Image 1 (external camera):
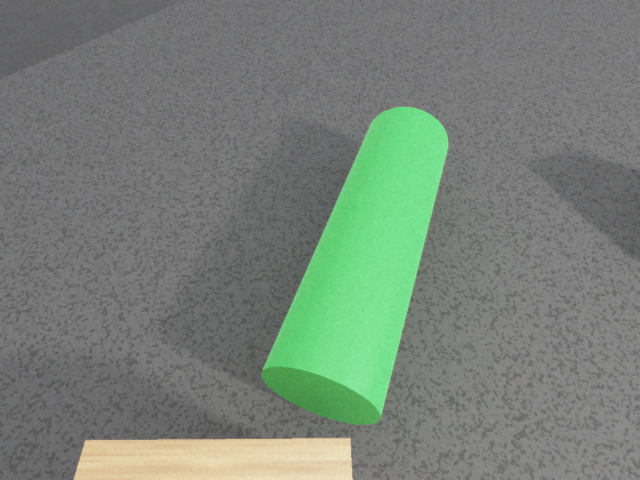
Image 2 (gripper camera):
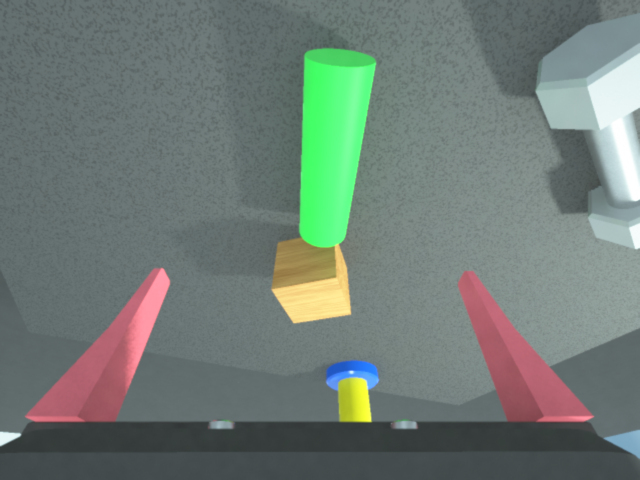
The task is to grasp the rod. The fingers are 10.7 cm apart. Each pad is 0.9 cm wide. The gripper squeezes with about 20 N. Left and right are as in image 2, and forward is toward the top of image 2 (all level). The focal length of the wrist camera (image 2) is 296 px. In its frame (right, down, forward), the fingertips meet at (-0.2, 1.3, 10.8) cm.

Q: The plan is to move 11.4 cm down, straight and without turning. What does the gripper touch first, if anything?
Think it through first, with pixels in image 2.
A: Path of the gripper's tip: (314, 275) to (316, 136)
Height above the table: 14.8 cm to 3.4 cm
Nothing is in the way.
Answer: Nothing

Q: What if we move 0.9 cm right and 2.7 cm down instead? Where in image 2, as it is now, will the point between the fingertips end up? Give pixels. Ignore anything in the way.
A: (335, 227)

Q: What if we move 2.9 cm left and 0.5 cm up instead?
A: (232, 288)

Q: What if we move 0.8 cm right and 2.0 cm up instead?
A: (340, 326)

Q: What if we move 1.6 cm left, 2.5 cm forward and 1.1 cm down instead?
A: (266, 202)

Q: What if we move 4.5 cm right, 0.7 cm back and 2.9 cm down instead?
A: (416, 235)
